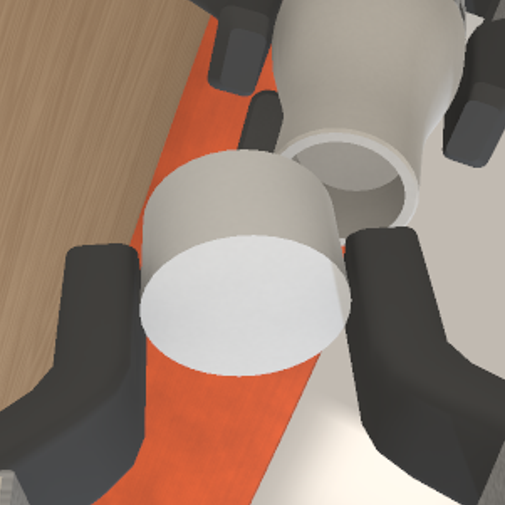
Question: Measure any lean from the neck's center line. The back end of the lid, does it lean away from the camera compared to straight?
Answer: No

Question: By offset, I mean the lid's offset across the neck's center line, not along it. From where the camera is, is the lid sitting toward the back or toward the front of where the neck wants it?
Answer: back

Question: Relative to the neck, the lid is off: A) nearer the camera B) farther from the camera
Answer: B

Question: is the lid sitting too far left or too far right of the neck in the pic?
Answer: too far left

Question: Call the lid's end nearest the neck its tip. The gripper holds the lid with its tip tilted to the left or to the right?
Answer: The tip is tilted to the left.

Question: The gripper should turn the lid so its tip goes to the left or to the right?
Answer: So the tip goes to the right.
